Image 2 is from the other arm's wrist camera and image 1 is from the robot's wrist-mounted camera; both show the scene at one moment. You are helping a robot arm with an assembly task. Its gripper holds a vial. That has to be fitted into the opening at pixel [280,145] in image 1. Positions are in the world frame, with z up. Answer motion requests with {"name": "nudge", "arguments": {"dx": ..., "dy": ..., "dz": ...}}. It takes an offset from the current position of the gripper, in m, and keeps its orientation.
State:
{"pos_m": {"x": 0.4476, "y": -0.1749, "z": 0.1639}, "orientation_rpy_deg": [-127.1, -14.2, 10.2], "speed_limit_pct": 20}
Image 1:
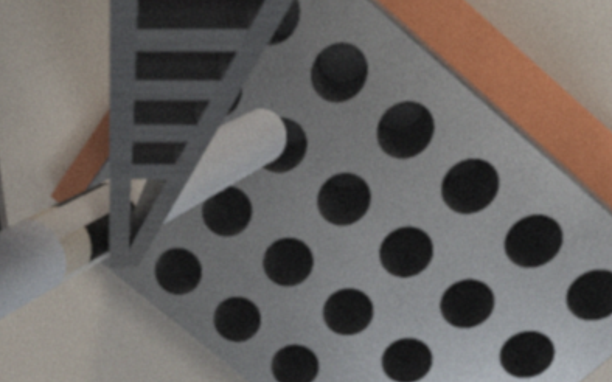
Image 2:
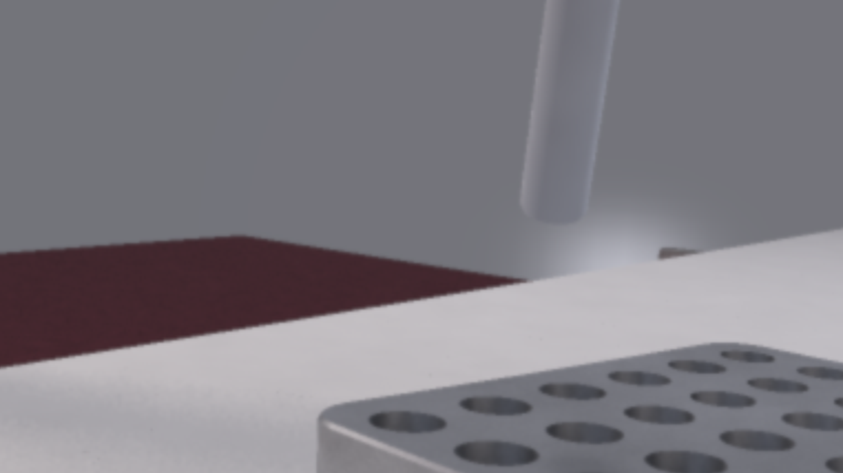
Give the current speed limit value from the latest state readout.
20%
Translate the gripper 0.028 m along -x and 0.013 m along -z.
{"name": "nudge", "arguments": {"dx": -0.0280, "dy": 0.0000, "dz": -0.0130}}
